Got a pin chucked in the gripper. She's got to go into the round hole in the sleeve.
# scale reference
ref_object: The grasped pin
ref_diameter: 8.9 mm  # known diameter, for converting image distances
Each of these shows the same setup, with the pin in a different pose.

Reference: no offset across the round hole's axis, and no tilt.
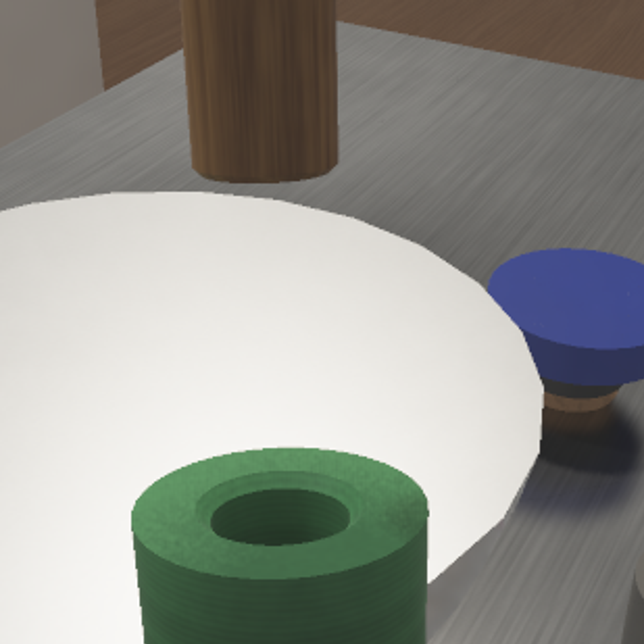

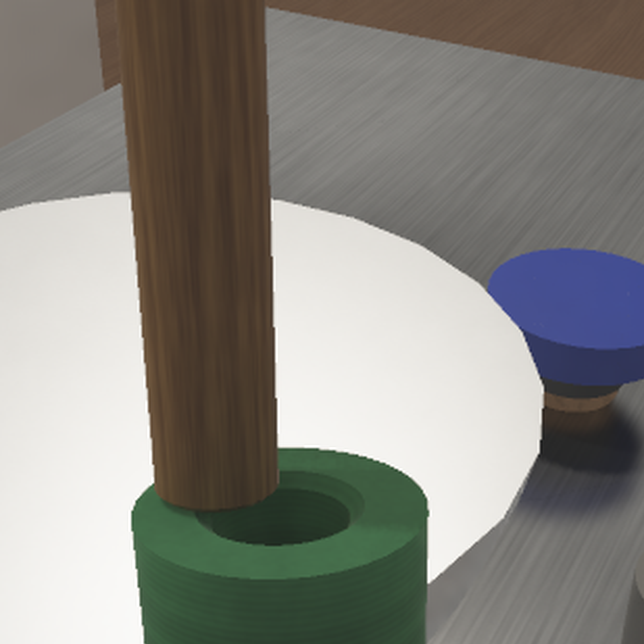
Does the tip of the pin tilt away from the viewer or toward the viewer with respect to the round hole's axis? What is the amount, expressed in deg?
Toward, 1°

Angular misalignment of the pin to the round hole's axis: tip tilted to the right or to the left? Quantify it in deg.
Left, 1°

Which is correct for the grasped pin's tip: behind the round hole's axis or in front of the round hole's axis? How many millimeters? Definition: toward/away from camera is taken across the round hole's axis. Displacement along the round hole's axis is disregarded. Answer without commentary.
Behind, 3 mm

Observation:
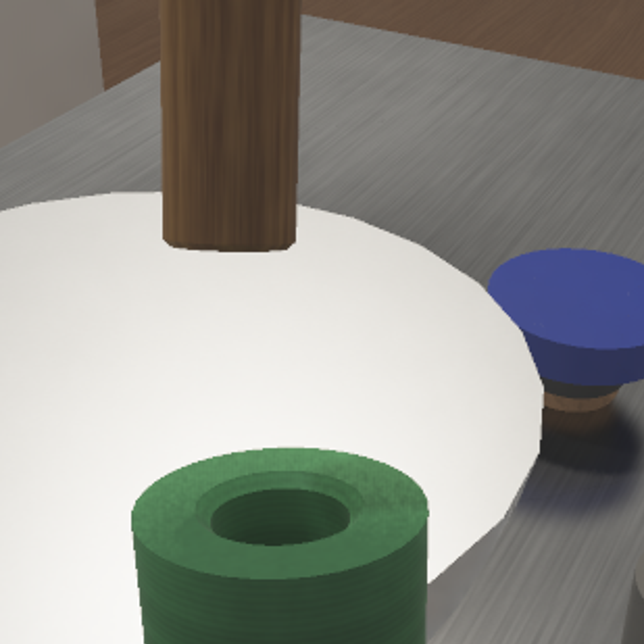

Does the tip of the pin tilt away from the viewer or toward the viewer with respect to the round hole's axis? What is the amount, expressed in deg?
Toward, 9°

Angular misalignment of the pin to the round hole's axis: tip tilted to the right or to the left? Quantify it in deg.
Left, 4°

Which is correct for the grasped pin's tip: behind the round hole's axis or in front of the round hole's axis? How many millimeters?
Behind, 5 mm

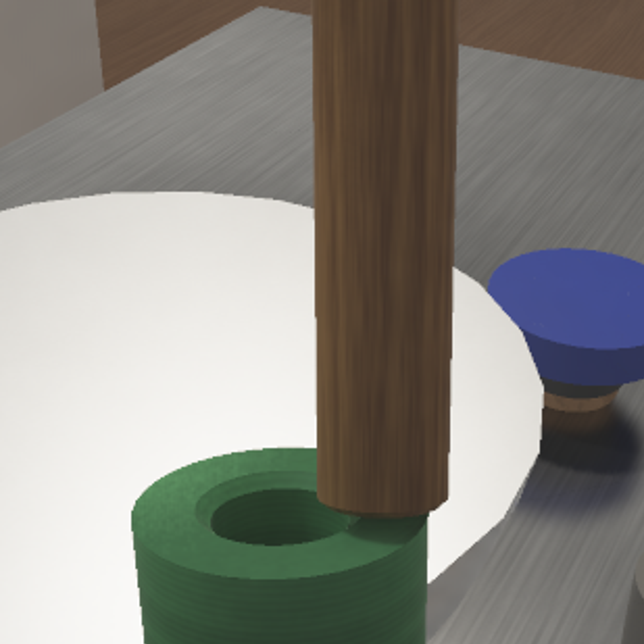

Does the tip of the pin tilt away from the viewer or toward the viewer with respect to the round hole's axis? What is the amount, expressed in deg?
Toward, 11°

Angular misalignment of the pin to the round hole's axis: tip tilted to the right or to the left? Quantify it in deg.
Left, 1°

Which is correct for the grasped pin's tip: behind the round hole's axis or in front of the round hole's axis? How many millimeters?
In front, 2 mm

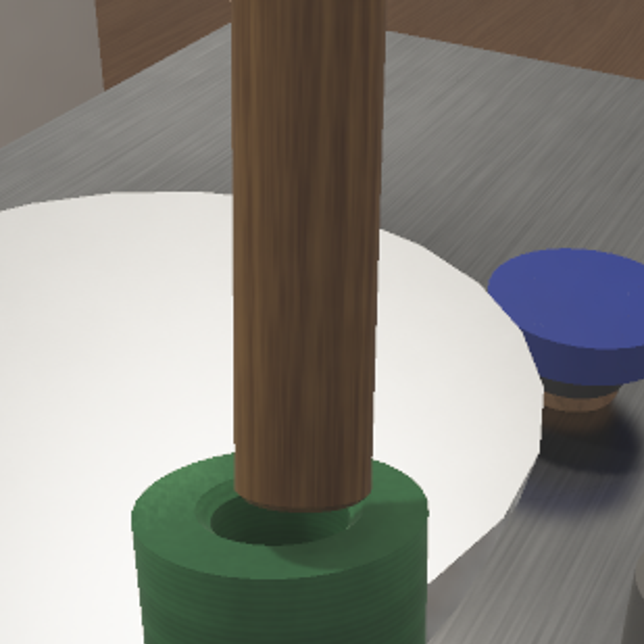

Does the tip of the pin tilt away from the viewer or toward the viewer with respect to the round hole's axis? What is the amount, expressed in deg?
Toward, 9°

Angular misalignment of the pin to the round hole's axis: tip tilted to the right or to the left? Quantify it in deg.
Left, 3°

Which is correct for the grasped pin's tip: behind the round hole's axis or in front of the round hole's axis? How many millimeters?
In front, 5 mm

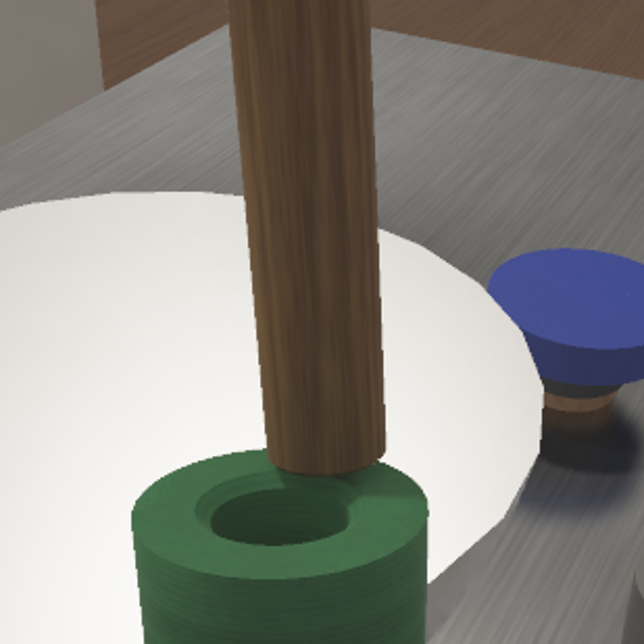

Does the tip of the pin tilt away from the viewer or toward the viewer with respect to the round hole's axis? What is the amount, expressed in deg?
Toward, 1°

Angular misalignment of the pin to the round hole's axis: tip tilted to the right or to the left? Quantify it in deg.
Right, 2°

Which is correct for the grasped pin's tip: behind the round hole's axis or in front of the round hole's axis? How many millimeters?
Behind, 6 mm

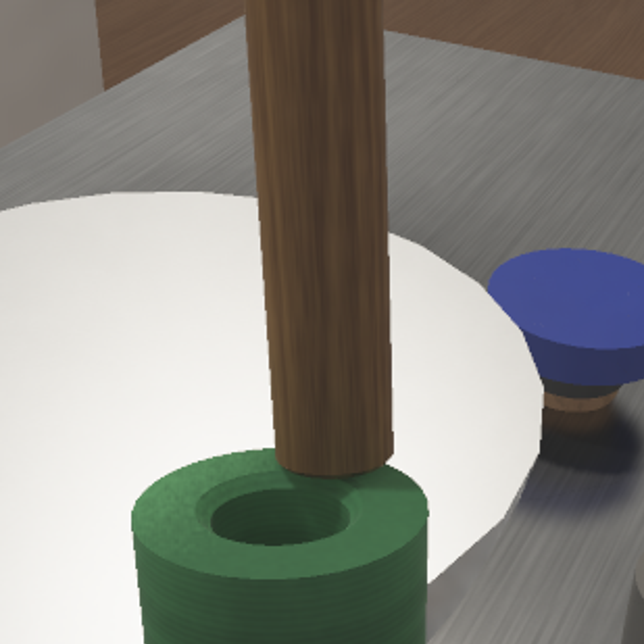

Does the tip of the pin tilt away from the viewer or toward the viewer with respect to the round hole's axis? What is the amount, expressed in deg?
Toward, 3°

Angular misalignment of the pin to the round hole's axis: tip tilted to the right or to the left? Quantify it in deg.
Right, 1°

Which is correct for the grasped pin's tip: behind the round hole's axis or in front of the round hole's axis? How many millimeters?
Behind, 7 mm

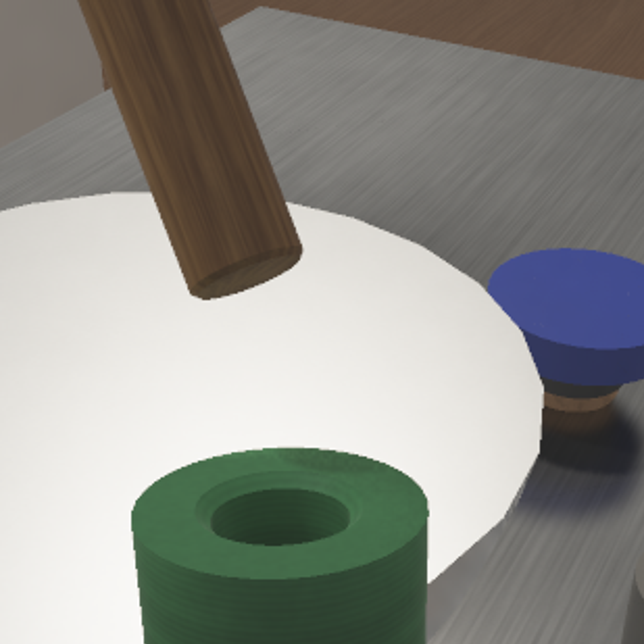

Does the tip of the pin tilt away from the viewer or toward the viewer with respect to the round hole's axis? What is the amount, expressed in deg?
Toward, 26°

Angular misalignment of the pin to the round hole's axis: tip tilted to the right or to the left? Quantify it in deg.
Right, 18°

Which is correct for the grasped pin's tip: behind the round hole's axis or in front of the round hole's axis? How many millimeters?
Behind, 11 mm
